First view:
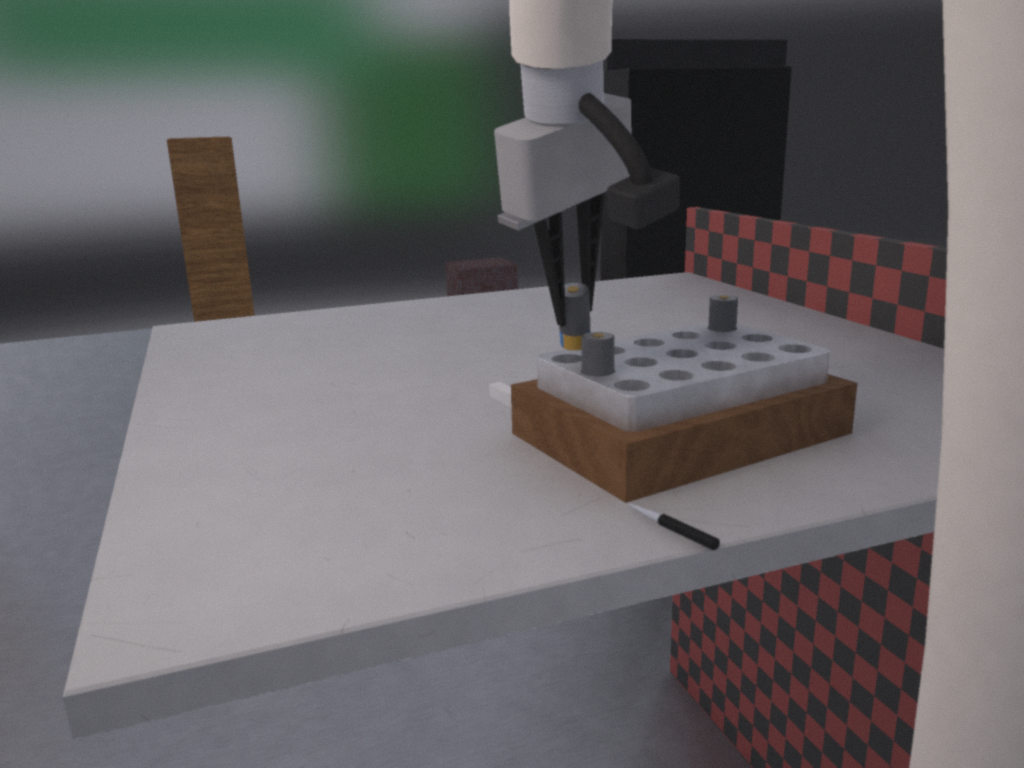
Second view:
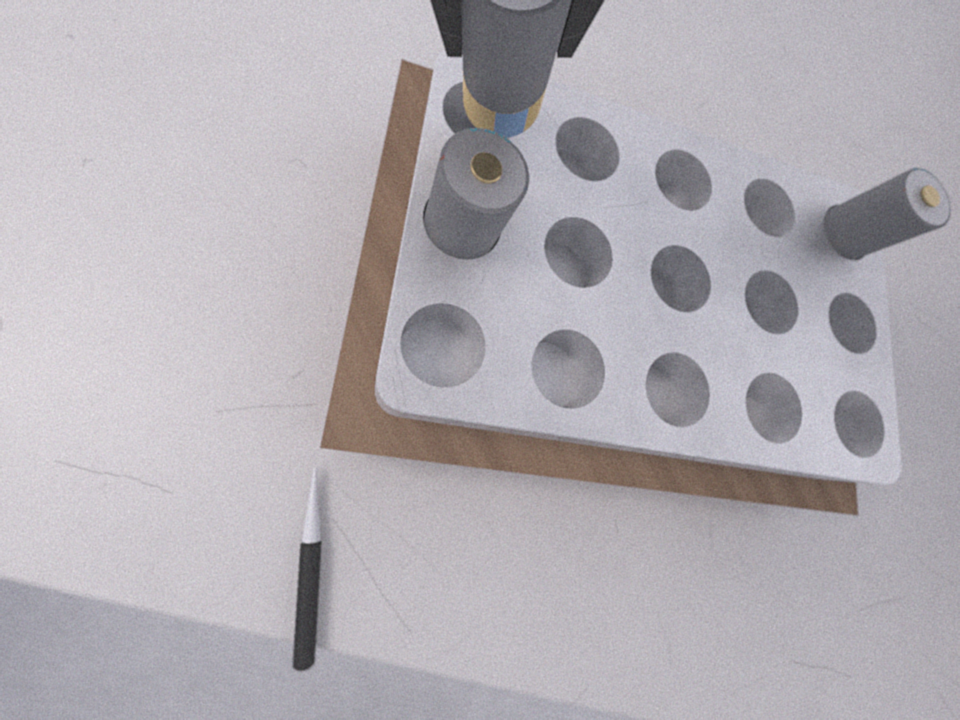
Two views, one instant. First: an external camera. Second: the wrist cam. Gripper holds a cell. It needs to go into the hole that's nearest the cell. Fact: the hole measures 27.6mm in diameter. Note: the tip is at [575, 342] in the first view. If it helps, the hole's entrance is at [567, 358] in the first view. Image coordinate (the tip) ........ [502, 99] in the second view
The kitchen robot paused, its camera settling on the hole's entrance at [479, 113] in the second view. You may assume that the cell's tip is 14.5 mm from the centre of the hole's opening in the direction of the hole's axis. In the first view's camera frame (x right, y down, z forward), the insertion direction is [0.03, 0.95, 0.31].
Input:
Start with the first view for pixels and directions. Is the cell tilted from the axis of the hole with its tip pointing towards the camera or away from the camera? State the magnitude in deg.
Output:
17° away
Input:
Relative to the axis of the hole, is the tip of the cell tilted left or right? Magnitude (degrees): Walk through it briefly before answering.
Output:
Tip at [575, 342]
50 mm back along its center line: [572, 290]
If it were straight, that would be at [575, 283]
The difference has a component of 2.6 px left
At about 1.24 px/mm, that's 2.6 / 1.24 = 2.1 mm
Its top leans asin(2.1 / 50) = 2° that way, so its tip points right
=> 2° right
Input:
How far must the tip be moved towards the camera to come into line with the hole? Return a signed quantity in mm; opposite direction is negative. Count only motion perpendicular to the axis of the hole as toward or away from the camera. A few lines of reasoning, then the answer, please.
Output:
The first view: tip at [575, 342], hole at [567, 358]
The second view: tip at [502, 99], hole at [479, 113]
Let g be the gap along the axis, d the offset away from the first view's camera, and s the offset to the right in the first view
s ≈ 6.9 mm
In the first view it looks 13.4 mm out along the axis: 0.96 g + 0.28 d = 13.4
In the second view it looks 6.7 mm out along the axis: 0.68 g + 0.66 d - 0.31 s = 6.7
Solving: g = 14.4 mm, d = -1.4 mm
=> -1.4
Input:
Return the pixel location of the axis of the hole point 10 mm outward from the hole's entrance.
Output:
[567, 347]
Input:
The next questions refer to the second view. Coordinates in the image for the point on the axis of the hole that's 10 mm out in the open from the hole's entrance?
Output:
[487, 92]
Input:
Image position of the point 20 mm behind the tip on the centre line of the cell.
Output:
[508, 56]
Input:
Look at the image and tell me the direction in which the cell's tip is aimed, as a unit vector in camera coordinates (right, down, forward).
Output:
[-0.02, -0.01, 1.00]
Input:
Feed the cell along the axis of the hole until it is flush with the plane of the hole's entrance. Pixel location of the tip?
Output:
[490, 129]
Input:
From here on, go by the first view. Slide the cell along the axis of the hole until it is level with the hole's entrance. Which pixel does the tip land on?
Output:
[575, 359]
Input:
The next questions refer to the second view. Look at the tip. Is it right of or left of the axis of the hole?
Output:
Right
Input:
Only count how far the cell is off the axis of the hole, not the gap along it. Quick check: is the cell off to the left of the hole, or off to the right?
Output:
It's off to the right.
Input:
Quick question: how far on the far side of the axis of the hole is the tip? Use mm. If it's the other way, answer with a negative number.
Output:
-4.3
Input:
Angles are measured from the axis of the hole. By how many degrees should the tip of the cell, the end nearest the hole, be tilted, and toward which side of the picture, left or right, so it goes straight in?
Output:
9° to the left
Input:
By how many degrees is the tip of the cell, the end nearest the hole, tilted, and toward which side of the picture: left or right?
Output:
9° to the right
